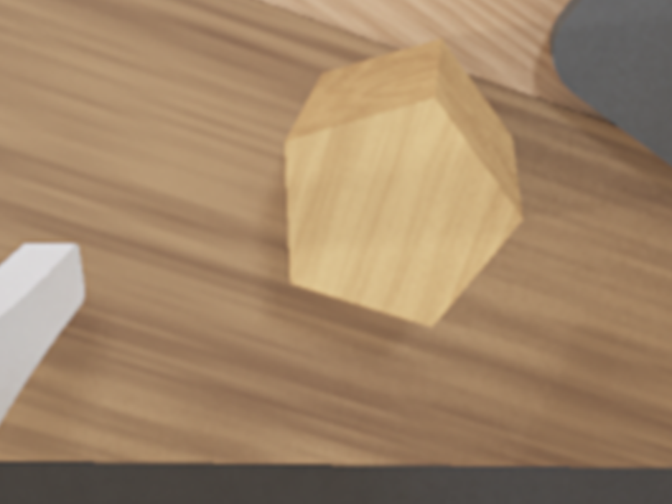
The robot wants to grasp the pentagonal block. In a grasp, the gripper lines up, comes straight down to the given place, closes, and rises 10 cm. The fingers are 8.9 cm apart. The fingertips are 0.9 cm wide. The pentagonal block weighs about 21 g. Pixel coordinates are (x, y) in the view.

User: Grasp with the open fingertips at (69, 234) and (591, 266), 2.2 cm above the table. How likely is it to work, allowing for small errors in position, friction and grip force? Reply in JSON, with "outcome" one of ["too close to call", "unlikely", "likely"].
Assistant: {"outcome": "too close to call"}
